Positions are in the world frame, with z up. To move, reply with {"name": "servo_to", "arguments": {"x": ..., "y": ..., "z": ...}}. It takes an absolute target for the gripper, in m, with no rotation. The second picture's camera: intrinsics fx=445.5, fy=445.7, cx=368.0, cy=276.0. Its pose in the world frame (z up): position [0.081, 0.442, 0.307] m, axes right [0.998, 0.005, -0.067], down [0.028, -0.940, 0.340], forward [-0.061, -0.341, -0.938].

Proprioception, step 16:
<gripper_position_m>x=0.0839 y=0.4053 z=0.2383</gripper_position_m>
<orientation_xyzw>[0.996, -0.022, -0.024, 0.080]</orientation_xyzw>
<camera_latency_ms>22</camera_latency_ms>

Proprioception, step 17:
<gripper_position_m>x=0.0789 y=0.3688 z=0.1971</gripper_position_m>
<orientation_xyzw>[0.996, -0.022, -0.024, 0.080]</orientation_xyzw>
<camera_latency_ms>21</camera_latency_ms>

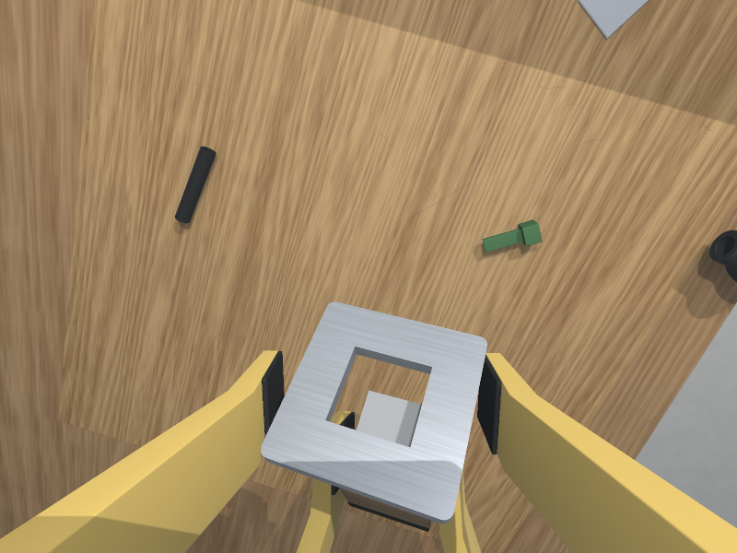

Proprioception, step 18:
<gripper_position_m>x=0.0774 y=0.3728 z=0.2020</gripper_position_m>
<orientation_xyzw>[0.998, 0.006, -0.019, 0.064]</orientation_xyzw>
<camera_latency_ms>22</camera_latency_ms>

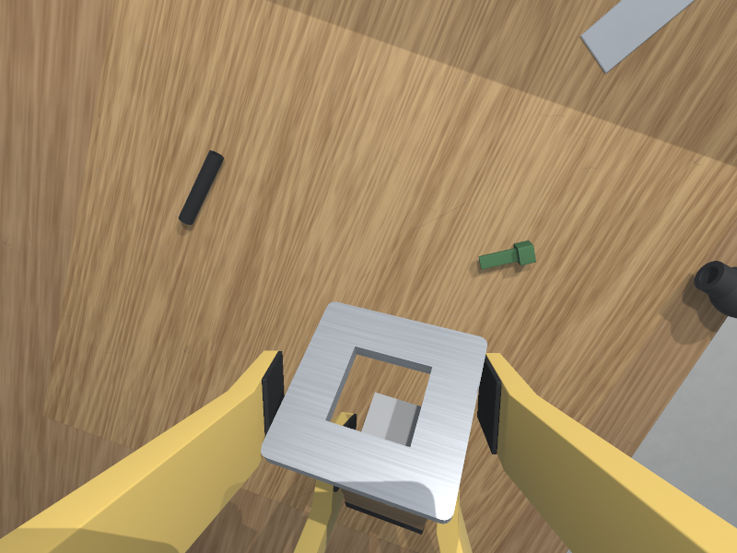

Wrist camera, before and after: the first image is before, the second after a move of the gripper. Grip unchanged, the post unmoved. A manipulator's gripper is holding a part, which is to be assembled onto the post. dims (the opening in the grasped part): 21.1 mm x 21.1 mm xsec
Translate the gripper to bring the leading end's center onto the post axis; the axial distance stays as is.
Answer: {"name": "servo_to", "arguments": {"x": 0.0818, "y": 0.3702, "z": 0.2061}}

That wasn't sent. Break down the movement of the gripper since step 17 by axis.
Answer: x=-0.0015 y=0.0040 z=0.0049

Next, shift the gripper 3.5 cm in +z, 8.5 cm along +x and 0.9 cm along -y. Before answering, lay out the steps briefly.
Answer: Now at x=0.0774 y=0.3728 z=0.2020
Move by x=0.0850 y=-0.0090 z=0.0350
x: 0.0774 + 0.0850 = 0.1624
y: 0.3728 - 0.0090 = 0.3638
z: 0.2020 + 0.0350 = 0.2370
Answer: {"name": "servo_to", "arguments": {"x": 0.1624, "y": 0.3638, "z": 0.2370}}
